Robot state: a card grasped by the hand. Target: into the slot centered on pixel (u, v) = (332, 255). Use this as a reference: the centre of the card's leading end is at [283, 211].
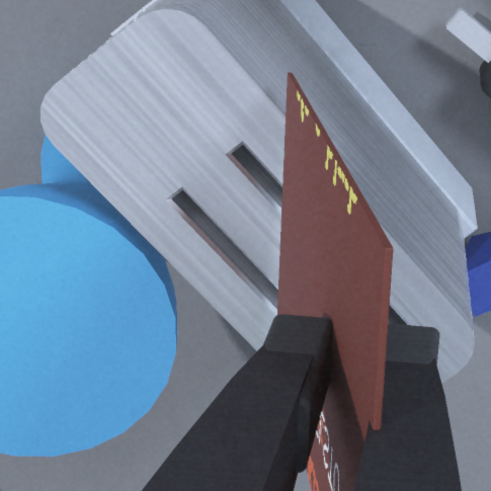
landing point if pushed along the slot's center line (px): [285, 206]
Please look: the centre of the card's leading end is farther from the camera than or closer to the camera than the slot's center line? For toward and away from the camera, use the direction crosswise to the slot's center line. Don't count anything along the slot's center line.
closer
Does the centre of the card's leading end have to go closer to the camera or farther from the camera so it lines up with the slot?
farther
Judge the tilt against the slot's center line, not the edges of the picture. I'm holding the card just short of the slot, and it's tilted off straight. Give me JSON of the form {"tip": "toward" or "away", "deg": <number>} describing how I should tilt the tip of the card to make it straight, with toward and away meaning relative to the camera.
{"tip": "toward", "deg": 6}
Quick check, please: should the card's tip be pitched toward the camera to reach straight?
Yes
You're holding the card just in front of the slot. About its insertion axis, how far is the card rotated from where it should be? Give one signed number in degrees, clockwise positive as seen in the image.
+43°
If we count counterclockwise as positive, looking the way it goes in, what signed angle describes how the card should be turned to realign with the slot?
43°
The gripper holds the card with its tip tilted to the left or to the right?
The tip is tilted to the left.
